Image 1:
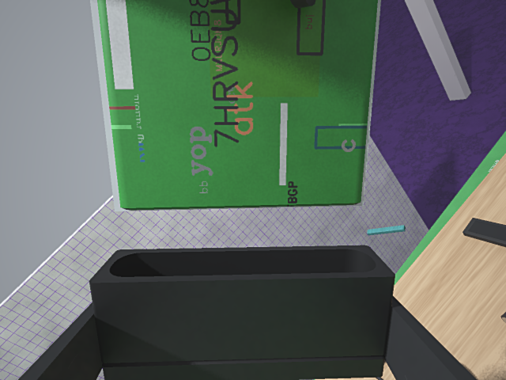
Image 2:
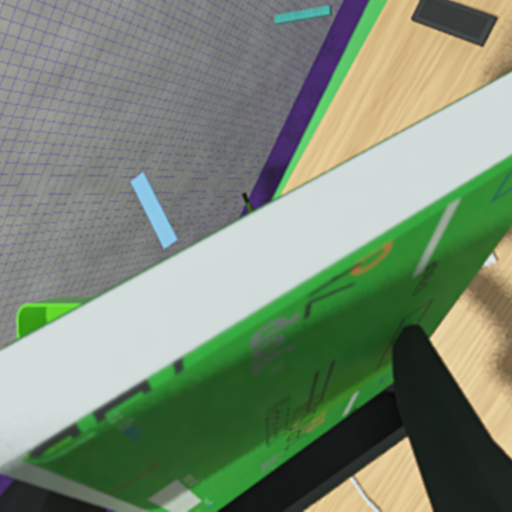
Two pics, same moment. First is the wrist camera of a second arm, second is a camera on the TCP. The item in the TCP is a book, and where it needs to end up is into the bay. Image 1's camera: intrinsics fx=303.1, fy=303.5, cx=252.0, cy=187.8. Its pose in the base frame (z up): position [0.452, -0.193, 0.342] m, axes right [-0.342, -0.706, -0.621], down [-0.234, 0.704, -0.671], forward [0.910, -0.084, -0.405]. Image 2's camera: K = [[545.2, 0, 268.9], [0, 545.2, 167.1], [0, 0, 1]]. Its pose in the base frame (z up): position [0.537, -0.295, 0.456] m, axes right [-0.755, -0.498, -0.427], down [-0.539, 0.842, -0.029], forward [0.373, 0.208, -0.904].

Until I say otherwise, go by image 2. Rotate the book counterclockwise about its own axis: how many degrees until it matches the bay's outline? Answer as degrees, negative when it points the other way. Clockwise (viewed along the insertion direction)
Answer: -1.8
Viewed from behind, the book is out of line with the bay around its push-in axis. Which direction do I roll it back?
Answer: Clockwise
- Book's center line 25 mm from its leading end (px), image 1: x=242, y=132
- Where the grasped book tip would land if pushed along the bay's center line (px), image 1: x=243, y=251
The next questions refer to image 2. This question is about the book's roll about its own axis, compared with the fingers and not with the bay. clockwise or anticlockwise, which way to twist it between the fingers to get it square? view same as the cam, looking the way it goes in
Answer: clockwise
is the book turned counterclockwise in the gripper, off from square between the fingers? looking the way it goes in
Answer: yes
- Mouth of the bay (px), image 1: x=244, y=261
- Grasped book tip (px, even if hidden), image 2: x=296, y=426
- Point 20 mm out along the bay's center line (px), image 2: x=311, y=449
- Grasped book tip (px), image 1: x=243, y=204
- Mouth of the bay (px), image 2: x=307, y=458
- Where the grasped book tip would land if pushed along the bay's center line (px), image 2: x=294, y=436
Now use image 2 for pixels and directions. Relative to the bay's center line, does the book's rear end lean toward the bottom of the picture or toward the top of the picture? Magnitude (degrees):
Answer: 0.7 degrees up
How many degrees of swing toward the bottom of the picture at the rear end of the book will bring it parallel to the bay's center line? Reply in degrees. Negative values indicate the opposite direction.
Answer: 0.7
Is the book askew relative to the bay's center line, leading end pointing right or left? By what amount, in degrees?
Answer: 0.4 degrees right
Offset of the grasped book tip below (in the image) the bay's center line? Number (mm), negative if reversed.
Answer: -6.6
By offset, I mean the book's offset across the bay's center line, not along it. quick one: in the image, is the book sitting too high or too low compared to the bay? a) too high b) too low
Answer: a
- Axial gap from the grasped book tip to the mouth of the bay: 18.5 mm
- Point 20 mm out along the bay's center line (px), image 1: x=243, y=206
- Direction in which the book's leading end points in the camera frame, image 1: [0.00, 0.97, 0.24]
